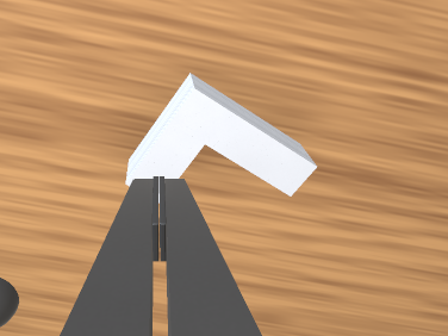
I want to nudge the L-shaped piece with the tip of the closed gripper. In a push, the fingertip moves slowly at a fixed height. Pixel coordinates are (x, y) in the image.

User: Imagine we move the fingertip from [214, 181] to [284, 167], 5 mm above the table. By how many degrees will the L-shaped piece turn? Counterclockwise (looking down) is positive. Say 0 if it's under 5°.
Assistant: 13

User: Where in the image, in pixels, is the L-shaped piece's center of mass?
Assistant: [213, 140]

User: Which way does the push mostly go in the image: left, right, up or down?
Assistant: right
